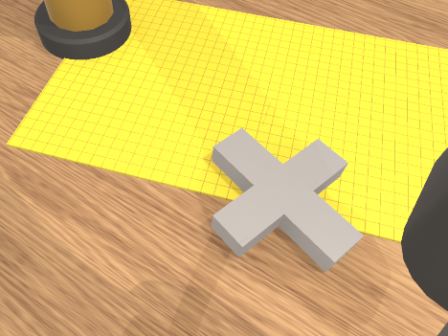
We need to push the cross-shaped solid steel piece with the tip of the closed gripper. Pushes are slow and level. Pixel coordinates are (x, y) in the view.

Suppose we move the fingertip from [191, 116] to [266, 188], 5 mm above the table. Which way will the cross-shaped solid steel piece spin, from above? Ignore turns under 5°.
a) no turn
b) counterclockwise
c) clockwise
a
